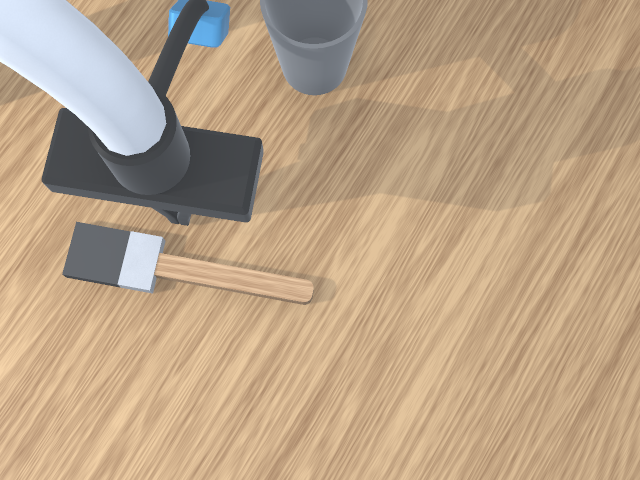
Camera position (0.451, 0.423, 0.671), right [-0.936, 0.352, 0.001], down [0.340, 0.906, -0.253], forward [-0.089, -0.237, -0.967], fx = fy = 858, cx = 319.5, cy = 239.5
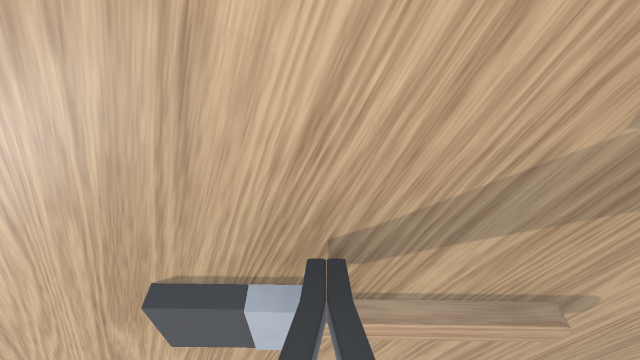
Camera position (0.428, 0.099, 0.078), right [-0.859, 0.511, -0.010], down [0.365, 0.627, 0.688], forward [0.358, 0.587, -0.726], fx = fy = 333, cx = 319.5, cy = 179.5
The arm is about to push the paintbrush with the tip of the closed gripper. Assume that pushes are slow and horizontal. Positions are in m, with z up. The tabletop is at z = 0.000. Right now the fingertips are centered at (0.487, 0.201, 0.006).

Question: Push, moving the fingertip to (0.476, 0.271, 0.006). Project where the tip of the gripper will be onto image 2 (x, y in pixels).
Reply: (413, 329)

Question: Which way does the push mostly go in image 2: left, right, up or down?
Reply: right

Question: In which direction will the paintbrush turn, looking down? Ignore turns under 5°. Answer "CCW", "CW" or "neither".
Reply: CW
